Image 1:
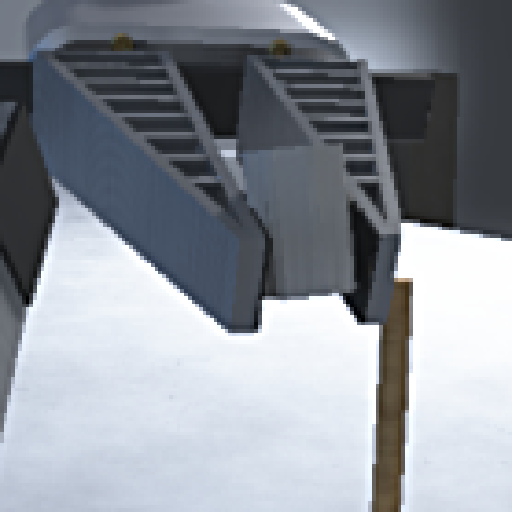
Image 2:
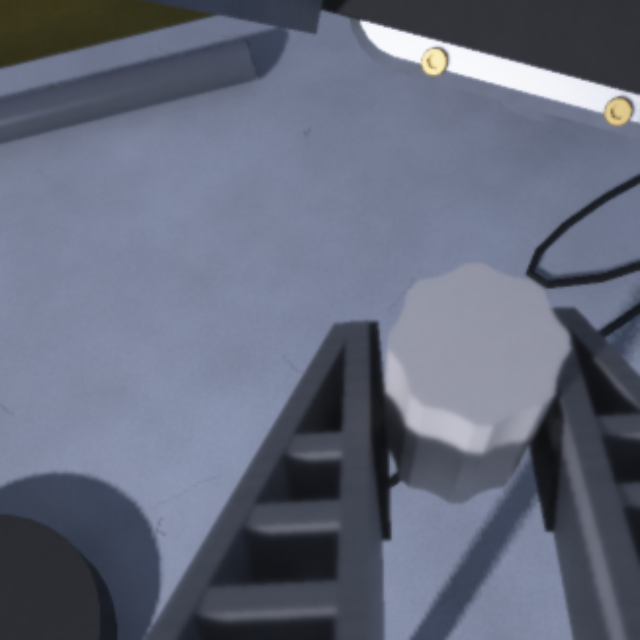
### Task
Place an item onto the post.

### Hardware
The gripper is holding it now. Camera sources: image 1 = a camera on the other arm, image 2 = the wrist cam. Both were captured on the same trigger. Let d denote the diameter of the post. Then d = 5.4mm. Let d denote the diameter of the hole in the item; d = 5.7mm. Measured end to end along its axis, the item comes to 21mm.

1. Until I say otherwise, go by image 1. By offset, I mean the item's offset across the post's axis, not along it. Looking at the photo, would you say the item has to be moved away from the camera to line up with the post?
Yes
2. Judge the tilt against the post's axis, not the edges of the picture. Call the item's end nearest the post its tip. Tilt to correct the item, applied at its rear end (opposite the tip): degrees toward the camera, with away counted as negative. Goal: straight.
3°
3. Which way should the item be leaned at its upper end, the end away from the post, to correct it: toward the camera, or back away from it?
Toward the camera
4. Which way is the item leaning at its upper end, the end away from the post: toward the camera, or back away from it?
Back away from it
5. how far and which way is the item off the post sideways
13.7 mm left
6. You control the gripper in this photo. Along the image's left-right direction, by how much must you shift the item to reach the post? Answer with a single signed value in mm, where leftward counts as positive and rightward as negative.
-13.7 mm
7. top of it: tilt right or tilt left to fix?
right
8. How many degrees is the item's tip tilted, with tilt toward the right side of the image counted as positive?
7°
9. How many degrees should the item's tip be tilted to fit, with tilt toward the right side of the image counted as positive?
-7°
